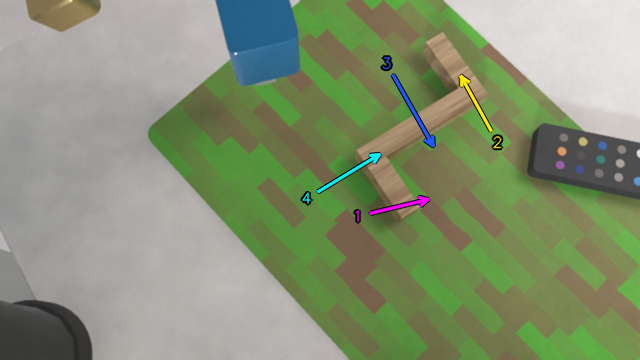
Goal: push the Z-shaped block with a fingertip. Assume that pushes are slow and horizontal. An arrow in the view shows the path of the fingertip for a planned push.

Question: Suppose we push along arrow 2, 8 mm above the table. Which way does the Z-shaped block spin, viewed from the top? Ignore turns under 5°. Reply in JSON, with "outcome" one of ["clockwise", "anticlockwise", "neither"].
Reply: {"outcome": "anticlockwise"}
